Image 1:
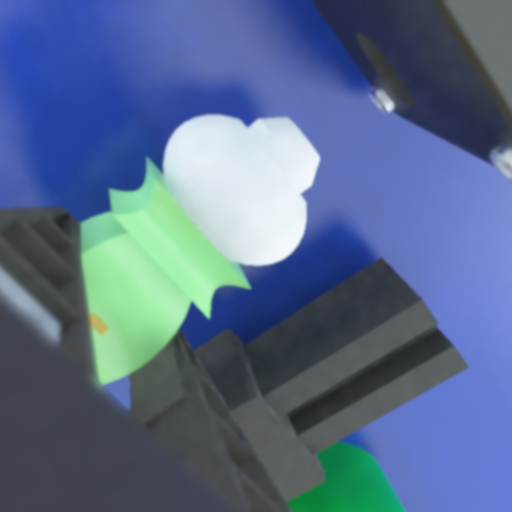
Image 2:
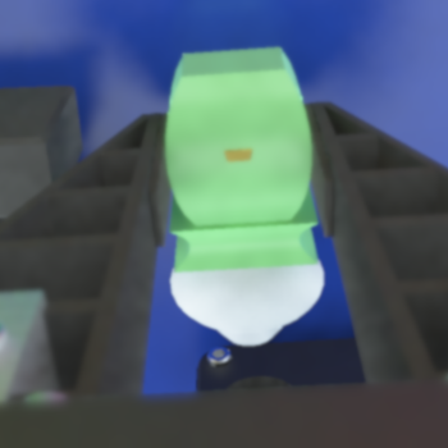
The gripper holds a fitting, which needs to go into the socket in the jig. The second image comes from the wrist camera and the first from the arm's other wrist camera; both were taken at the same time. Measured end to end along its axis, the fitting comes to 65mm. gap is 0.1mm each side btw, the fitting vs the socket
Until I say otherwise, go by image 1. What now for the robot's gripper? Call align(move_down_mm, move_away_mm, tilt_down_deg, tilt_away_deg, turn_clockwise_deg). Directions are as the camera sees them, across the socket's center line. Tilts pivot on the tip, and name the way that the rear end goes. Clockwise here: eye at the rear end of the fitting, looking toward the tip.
align(-0.4, -1.8, 0, 1, 0)

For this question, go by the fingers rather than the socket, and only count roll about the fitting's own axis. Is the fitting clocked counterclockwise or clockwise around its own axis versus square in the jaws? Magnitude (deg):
0°

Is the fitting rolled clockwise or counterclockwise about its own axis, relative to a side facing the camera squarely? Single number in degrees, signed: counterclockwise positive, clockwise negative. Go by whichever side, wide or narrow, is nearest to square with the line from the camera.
-22
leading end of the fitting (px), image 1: x=303, y=137
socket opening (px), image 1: x=385, y=70
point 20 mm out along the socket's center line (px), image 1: x=286, y=149
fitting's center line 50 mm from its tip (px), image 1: x=95, y=303
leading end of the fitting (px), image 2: x=250, y=334
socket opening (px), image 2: x=259, y=394
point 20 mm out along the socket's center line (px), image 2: x=254, y=326
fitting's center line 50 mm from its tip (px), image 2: x=237, y=133
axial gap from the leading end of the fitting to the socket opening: 17 mm
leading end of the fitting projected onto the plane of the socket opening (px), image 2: x=254, y=389
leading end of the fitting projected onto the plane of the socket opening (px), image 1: x=384, y=73

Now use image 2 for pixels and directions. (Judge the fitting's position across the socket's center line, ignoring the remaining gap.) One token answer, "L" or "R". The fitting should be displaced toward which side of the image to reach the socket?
R

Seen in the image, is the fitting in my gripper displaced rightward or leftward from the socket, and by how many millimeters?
Leftward, 1 mm
